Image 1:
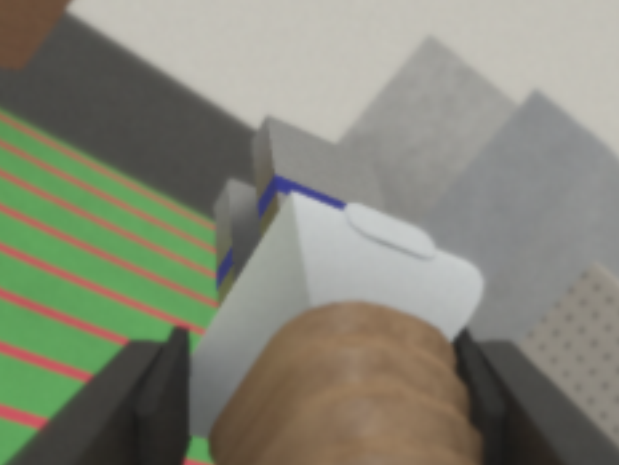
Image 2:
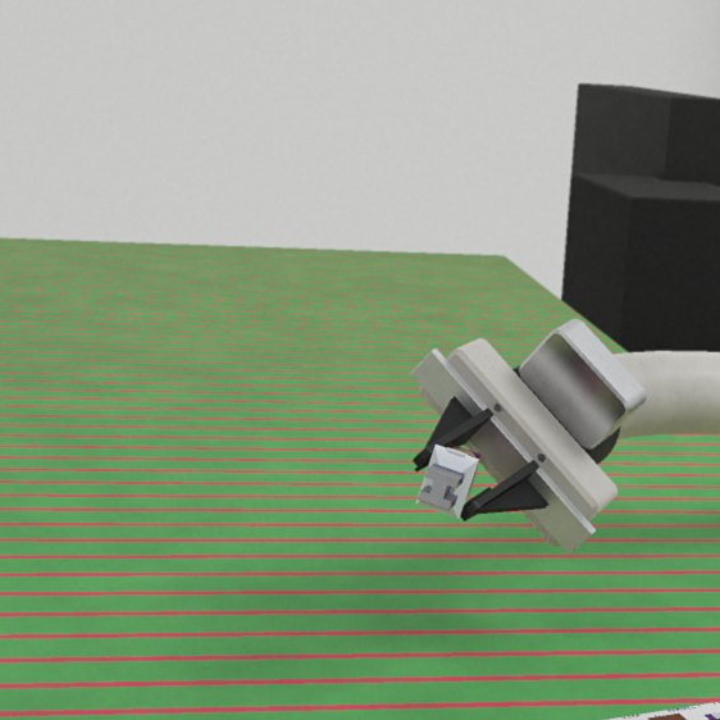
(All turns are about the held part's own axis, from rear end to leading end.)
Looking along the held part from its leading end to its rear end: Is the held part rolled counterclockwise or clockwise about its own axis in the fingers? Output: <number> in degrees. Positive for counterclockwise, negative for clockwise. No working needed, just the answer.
29
